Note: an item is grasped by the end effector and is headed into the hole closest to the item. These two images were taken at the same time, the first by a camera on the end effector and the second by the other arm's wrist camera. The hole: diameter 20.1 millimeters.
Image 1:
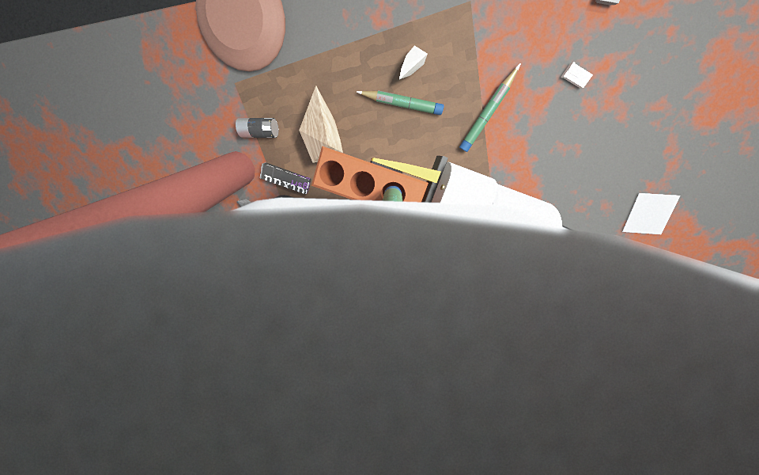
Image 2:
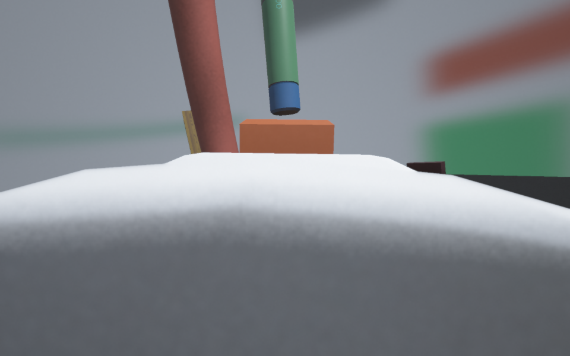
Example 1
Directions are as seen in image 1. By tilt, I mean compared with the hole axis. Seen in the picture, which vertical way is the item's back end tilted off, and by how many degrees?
Down, 6°
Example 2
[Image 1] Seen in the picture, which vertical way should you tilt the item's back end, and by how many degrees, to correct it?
Up, 6°
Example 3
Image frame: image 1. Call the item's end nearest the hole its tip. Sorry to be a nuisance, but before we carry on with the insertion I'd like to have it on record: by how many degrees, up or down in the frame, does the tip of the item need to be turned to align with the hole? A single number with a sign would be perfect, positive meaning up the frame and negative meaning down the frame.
-6°
